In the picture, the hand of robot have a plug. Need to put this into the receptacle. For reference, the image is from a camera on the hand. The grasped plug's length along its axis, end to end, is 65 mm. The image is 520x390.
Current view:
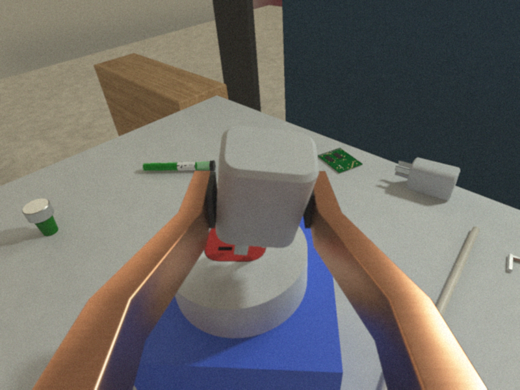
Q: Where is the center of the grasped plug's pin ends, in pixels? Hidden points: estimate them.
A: (251, 243)
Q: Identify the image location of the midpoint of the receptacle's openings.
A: (236, 239)
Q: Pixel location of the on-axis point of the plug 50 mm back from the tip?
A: (264, 176)
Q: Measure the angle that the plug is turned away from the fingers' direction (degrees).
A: 75.6 deg
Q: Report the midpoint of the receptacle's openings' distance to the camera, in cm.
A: 19.0 cm
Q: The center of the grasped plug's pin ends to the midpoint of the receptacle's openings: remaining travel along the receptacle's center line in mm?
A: 7.8 mm
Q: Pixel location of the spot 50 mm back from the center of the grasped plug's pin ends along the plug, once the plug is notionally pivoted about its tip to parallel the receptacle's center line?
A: (240, 156)
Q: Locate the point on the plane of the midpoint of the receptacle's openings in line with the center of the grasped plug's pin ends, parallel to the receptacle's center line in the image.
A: (252, 254)
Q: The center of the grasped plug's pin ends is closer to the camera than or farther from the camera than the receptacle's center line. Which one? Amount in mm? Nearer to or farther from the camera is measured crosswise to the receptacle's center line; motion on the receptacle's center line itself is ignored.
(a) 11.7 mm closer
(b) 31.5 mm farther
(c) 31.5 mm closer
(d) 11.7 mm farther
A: a
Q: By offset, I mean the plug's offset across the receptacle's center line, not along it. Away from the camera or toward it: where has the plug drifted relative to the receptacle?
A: Toward it
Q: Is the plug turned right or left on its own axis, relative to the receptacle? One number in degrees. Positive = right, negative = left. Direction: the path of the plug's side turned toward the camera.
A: 3.9
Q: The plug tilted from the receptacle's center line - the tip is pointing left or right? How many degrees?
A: Left, 9.0 deg
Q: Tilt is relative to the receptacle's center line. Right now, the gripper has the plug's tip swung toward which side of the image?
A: Left
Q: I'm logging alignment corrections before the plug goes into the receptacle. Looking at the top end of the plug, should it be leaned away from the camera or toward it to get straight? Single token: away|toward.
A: away
